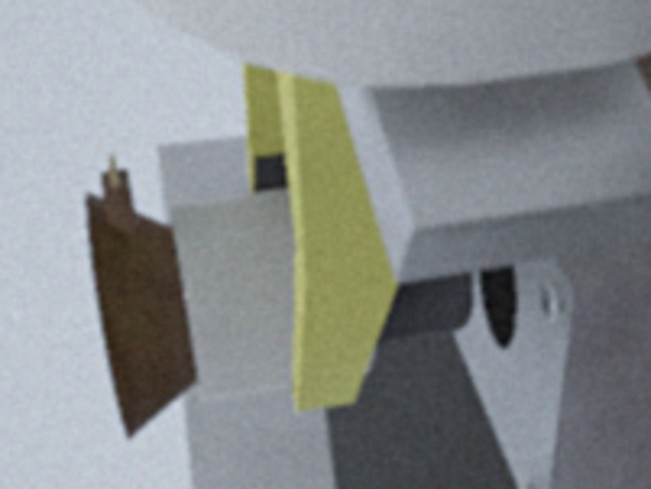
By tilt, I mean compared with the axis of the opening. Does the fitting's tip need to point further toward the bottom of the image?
Yes
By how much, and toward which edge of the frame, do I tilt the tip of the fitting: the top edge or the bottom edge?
2° toward the bottom edge
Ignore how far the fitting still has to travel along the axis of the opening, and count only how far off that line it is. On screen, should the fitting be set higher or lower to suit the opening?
lower
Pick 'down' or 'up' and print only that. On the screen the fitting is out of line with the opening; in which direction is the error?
up
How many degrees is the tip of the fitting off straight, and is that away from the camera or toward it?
5°, away from the camera
